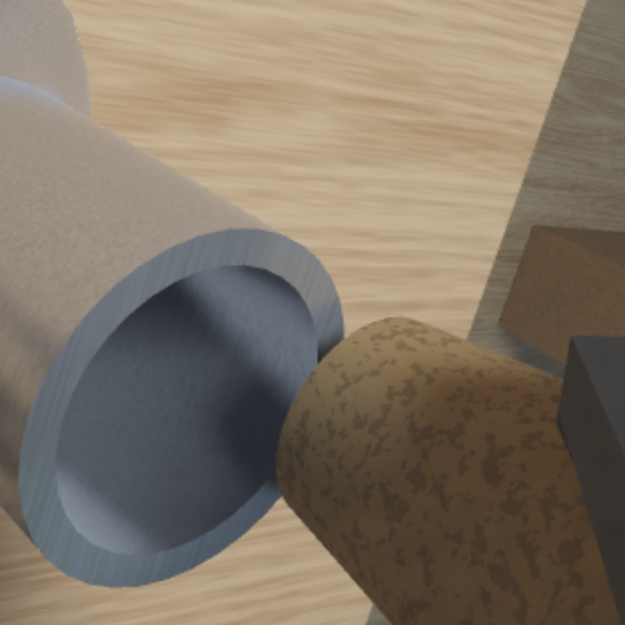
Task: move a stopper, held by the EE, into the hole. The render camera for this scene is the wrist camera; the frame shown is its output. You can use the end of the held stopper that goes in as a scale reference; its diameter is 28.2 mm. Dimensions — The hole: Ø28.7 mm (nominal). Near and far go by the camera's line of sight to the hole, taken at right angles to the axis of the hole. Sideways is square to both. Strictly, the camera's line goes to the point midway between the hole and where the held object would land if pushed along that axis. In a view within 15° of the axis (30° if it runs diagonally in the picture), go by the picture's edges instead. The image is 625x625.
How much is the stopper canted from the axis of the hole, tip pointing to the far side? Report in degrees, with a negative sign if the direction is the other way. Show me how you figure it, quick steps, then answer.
If it were straight, the stopper would be seen about 55° from end-on
It's seen about 55° from end-on
Its tail end leans 55 - 55 = 0°
Answer: 0
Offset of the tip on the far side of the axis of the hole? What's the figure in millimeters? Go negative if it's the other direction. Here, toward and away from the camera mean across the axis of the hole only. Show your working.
Tip at (363, 420), hole at (195, 413)
Gap along the axis ≈ 2.5 mm
Pushed straight in, it lands at (346, 407)
Its miss has a component of 118.2 px to the far side
Scale that way ≈ 6.63 px/mm
Offset = 118.2 / 6.63 = 17.8 mm
Answer: 17.8
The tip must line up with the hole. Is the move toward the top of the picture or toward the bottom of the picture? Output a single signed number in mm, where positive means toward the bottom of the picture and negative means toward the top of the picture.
8.9
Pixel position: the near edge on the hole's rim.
(100, 346)
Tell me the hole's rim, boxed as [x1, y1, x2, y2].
[56, 265, 317, 554]
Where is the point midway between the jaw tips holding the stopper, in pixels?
(613, 571)
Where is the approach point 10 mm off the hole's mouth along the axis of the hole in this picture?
(266, 471)
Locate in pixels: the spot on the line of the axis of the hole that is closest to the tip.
(212, 426)
